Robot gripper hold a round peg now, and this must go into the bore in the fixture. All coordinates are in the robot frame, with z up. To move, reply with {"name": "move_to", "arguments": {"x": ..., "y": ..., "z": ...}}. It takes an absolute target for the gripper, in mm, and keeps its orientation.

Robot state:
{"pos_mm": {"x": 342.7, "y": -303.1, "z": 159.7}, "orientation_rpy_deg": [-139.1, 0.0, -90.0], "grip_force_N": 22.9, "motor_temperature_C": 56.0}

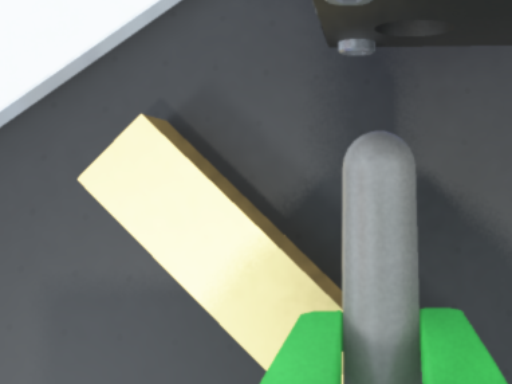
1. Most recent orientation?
[-139.1, 0.0, -90.0]
